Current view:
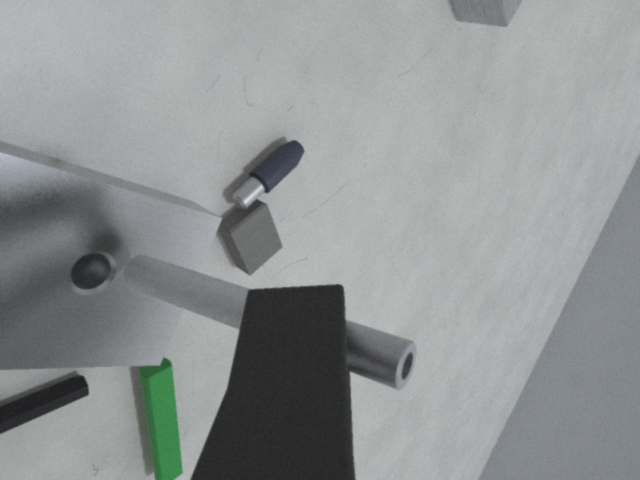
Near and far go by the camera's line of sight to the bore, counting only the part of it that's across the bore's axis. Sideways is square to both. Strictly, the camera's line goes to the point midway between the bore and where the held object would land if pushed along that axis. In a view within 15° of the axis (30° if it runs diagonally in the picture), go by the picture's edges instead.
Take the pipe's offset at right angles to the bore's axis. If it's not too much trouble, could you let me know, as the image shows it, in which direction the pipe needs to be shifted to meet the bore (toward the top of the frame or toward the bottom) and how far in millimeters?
Toward the bottom of the frame, 9.4 mm
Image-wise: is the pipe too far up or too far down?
Too far up
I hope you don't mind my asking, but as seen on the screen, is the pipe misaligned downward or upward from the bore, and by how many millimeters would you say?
Upward, 9.4 mm
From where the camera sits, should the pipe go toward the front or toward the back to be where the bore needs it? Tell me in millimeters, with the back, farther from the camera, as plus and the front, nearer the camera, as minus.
-3.6 mm
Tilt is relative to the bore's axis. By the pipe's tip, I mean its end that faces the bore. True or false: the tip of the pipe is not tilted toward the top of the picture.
True
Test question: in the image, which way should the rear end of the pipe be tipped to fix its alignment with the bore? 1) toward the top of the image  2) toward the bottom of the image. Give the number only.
2
